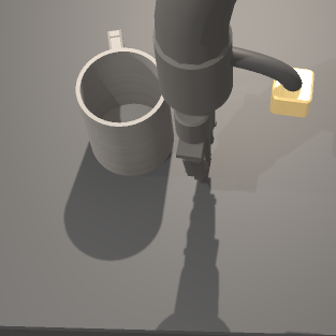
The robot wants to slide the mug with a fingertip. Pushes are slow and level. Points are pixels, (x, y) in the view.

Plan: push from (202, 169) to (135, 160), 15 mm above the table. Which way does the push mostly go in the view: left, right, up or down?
left

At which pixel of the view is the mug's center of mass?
(127, 110)

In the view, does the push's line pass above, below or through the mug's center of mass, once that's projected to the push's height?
Below it

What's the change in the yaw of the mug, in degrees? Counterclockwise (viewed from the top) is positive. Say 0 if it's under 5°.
-12
